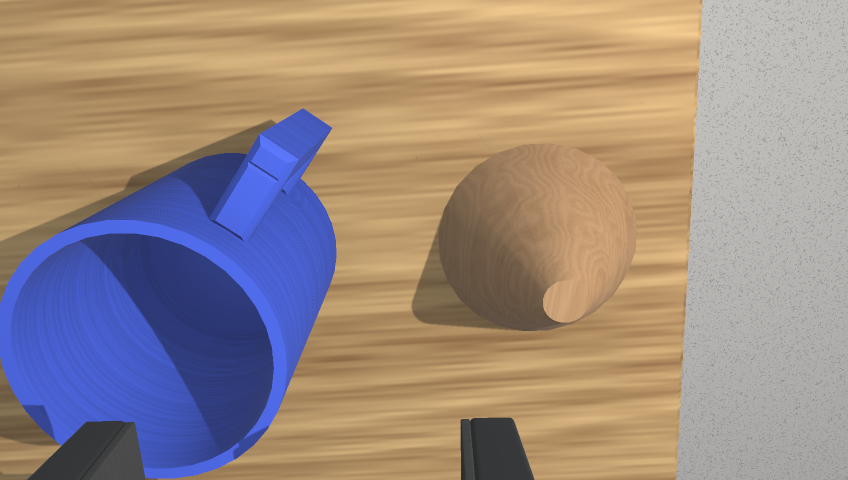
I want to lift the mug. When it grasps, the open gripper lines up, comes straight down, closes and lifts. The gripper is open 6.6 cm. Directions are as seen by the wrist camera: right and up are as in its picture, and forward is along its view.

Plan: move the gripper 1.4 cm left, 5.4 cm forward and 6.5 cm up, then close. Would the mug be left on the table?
Yes
